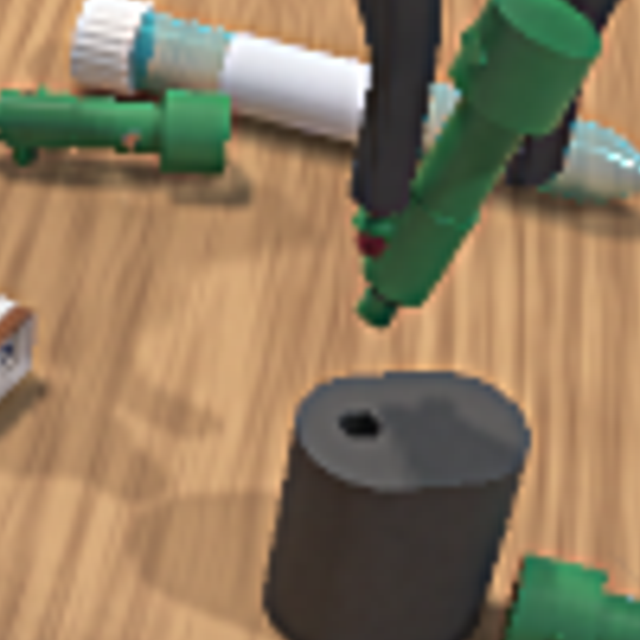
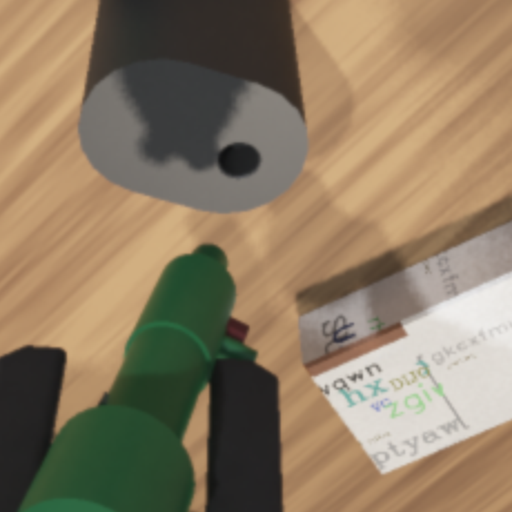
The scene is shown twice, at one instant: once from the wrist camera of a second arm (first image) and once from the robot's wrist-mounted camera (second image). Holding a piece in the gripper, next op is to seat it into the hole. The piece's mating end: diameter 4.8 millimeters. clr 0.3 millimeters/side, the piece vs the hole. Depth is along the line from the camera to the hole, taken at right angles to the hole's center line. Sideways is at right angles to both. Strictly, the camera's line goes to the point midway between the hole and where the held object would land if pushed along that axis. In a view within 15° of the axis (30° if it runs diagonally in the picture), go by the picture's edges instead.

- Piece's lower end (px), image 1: (372, 316)
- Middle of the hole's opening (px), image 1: (360, 424)
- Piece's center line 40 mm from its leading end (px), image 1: (525, 57)
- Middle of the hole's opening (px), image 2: (238, 160)
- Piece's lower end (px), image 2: (209, 259)
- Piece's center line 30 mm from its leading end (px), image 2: (137, 436)
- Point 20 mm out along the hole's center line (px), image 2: (243, 275)
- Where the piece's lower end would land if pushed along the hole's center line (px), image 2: (209, 196)
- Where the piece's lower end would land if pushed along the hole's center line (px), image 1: (358, 388)
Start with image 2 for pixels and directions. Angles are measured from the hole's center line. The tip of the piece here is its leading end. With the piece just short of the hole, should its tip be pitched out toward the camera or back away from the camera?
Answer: Out toward the camera
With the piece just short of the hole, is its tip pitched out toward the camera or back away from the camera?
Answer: Back away from the camera
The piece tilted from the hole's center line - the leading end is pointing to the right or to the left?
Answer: Right
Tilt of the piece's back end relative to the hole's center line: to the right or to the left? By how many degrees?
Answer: Left, 14°
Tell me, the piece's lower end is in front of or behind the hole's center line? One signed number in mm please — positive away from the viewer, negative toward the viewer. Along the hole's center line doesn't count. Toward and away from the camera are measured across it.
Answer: 6
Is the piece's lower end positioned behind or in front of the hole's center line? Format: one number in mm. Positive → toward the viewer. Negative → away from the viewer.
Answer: -6
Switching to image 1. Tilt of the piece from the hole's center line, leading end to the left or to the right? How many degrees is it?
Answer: Left, 17°
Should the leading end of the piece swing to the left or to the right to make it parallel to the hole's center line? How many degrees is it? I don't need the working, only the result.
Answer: Right, 17°
